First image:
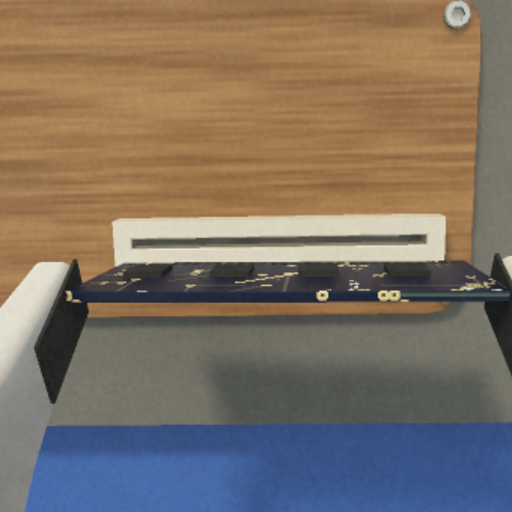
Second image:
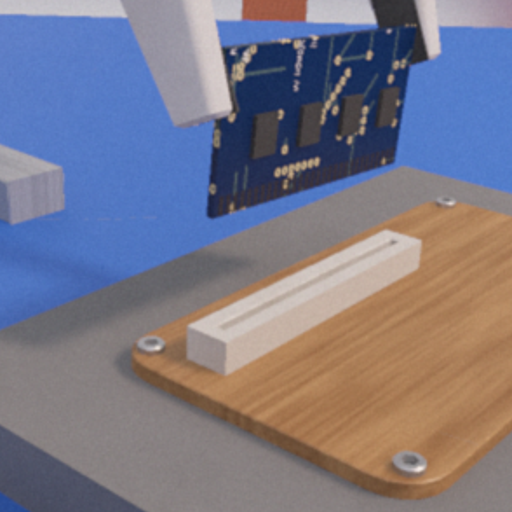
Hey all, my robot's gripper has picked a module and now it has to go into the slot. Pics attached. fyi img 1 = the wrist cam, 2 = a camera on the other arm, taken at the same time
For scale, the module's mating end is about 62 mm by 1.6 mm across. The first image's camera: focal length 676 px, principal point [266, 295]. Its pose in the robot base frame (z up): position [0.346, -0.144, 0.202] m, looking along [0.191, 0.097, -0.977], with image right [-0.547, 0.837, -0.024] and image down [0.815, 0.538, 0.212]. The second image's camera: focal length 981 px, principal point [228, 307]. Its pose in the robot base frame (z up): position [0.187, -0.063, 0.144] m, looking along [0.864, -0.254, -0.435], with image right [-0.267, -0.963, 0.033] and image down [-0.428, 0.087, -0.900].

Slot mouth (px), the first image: [278, 242]
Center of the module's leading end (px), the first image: [291, 265]
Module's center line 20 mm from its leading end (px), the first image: [285, 284]
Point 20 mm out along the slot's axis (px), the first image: [277, 257]
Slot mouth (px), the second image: [316, 278]
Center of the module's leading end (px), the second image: [310, 187]
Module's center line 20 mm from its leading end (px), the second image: [323, 87]
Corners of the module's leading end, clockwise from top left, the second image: [209, 216], [385, 162], [392, 164], [216, 218]
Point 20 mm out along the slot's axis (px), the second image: [324, 188]
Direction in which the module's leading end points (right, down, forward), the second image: [-0.09, 0.91, 0.41]
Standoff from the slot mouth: 20 mm
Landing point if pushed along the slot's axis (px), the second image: [303, 280]
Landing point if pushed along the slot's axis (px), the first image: [289, 249]

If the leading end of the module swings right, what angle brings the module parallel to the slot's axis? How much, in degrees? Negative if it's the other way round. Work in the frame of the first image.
-3

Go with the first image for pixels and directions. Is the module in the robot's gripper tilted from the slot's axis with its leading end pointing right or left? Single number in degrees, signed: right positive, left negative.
3

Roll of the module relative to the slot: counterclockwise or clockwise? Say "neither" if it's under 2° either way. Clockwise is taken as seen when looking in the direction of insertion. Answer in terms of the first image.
neither

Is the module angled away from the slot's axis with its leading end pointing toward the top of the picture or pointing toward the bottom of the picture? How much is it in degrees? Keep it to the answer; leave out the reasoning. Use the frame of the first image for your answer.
Down, 1°

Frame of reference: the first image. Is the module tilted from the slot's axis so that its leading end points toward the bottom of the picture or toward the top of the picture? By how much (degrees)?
Down, 1°

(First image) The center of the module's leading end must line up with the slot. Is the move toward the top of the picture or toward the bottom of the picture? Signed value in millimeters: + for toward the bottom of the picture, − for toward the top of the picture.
-2

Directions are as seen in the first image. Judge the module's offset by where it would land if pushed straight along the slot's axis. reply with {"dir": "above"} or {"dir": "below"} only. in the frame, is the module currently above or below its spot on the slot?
{"dir": "below"}

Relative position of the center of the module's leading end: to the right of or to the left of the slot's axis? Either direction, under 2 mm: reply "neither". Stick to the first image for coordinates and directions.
Right

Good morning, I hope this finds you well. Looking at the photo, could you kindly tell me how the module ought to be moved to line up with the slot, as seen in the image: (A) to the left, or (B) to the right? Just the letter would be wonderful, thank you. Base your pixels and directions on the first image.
A
